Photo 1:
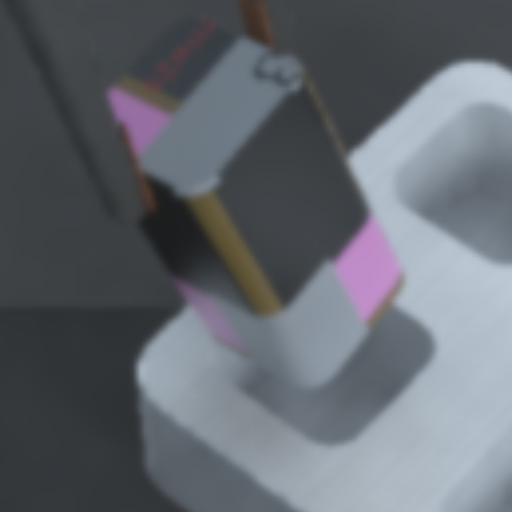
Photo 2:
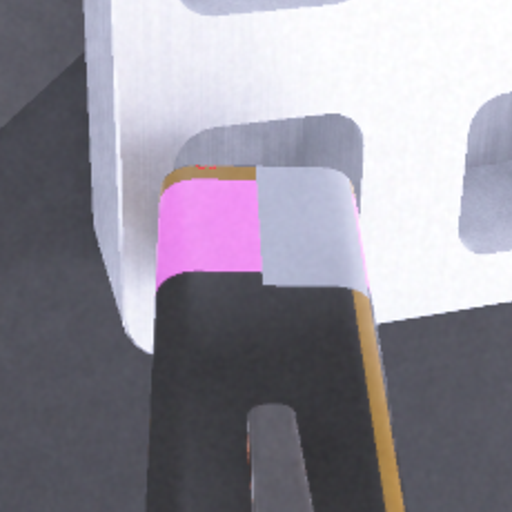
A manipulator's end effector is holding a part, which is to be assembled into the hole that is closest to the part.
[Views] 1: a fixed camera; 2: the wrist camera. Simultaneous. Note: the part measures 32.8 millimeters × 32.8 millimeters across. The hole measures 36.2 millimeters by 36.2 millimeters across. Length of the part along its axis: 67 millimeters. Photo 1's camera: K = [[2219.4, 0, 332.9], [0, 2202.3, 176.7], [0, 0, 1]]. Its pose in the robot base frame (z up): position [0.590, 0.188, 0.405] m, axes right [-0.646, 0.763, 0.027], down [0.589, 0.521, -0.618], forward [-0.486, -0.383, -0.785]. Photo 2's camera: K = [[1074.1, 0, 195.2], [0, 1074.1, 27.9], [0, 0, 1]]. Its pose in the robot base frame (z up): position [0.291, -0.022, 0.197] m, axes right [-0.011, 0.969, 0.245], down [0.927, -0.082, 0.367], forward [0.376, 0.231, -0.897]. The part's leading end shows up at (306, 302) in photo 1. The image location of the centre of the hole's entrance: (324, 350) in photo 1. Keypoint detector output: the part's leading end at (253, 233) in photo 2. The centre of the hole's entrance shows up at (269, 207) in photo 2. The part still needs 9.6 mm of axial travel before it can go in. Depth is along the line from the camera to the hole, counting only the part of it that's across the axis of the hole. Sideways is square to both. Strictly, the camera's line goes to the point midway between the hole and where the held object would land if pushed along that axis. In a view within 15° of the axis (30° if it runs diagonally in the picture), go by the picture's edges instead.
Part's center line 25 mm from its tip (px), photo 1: (265, 232)
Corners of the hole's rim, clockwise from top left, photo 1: (196, 359), (312, 248), (451, 342), (336, 460)
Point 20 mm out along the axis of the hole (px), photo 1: (326, 293)
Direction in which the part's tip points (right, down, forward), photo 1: [0.30, 0.58, 0.76]
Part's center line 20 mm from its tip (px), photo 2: (258, 324)
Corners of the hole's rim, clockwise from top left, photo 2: (173, 132), (366, 108), (356, 275), (175, 303)
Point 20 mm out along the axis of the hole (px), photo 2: (306, 269)
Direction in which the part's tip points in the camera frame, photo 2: [0.00, -0.57, 0.82]
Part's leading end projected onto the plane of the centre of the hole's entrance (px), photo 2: (238, 205)
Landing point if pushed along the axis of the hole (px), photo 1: (305, 329)
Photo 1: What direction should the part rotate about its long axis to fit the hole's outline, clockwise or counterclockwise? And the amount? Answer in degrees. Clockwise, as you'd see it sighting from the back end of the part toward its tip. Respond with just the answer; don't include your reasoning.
0 deg
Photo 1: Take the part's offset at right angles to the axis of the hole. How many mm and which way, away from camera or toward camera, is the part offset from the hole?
4.9 mm away from the camera.
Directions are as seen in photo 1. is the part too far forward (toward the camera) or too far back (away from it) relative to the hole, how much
too far back, 4.9 mm
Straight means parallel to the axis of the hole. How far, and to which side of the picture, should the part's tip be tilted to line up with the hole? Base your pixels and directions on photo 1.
19° to the left
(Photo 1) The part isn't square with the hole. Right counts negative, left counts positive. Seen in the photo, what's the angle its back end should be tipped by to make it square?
-19°
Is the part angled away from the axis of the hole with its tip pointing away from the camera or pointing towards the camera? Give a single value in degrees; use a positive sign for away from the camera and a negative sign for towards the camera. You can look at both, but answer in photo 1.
1
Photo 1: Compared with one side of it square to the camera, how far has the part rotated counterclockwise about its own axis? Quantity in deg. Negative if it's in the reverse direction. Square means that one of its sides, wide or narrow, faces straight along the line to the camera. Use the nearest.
26
